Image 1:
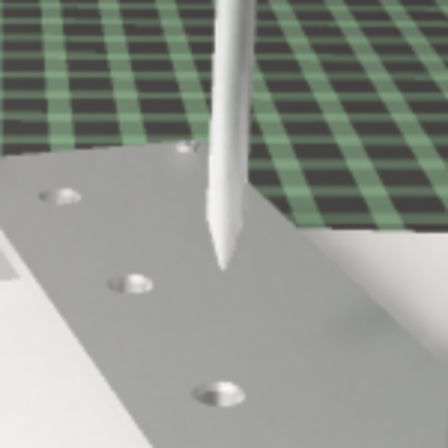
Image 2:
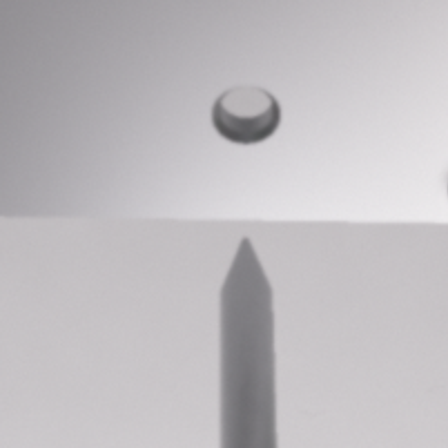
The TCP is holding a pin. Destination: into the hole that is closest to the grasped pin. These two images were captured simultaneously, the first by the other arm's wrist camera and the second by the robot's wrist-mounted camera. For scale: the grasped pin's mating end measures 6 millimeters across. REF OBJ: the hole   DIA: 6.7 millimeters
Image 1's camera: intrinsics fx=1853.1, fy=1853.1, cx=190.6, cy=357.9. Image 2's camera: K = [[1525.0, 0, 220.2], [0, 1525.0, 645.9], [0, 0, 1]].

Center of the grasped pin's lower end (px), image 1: [223, 268]
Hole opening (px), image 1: [218, 394]
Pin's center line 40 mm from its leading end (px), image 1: [235, 22]
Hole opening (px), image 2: [246, 115]
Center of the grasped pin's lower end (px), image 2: [245, 239]
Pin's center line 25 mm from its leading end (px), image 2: [247, 401]
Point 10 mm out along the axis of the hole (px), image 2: [246, 169]
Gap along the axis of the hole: 22.3 mm
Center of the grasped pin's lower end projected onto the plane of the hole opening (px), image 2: [246, 115]
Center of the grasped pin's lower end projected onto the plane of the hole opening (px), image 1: [218, 394]
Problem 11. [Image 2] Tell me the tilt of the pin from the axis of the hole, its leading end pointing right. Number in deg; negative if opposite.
-1
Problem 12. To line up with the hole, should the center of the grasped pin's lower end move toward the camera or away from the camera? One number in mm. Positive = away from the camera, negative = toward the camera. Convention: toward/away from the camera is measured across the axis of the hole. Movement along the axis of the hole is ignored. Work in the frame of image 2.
0.0
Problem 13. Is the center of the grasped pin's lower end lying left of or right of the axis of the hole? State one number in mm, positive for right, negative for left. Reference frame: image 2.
0.0
